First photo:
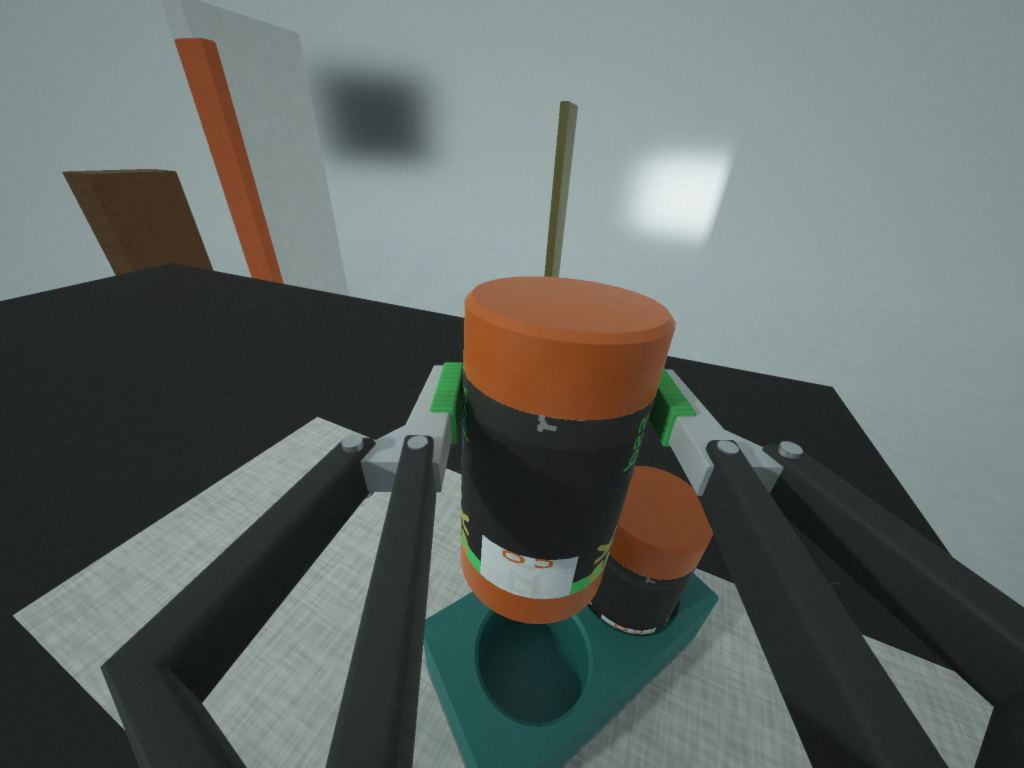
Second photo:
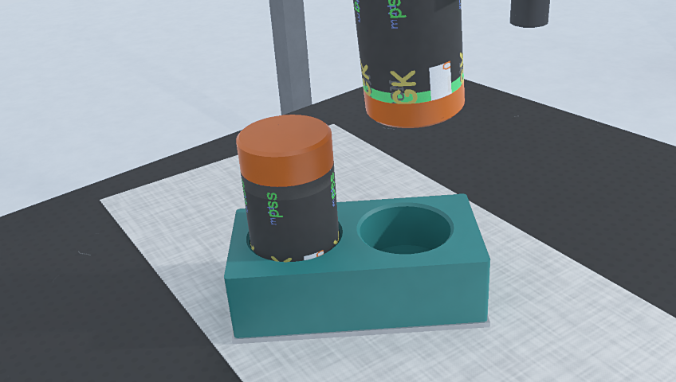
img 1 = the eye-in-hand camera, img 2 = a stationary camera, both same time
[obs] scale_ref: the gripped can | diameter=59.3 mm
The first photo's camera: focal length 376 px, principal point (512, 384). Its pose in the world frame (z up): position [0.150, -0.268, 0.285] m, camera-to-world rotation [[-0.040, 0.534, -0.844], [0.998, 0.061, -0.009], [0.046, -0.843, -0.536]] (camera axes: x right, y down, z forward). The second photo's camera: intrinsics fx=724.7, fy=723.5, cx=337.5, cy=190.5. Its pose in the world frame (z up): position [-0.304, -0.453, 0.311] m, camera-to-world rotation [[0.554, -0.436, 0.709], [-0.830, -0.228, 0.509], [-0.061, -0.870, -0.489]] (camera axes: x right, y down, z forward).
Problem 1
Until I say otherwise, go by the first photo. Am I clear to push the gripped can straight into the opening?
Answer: No. Tilt the gripped can's upper end 5 degrees nearer to the camera, pivoting on its bottom. Move the gripped can 7.7 mm to the right and 2.0 mm further from the camera. Then slide it straight in.
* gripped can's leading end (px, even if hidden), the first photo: (530, 554)
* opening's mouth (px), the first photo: (533, 650)
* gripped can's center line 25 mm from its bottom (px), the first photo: (537, 511)
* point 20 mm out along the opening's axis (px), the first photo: (536, 632)
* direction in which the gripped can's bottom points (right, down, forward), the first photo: [-0.08, 0.88, 0.47]
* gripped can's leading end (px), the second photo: (414, 106)
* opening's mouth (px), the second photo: (405, 226)
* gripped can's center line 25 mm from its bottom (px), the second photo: (412, 68)
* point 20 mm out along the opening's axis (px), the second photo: (404, 201)
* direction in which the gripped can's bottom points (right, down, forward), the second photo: [0.13, 0.84, 0.53]
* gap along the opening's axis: 88.0 mm
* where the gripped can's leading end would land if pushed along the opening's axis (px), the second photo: (416, 229)
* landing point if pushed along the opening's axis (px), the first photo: (519, 650)
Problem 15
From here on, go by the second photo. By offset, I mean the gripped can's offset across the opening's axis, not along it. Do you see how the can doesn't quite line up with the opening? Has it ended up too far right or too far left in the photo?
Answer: It's ended up too far right.
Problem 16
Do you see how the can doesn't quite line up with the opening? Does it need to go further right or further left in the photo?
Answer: It needs to go further left.
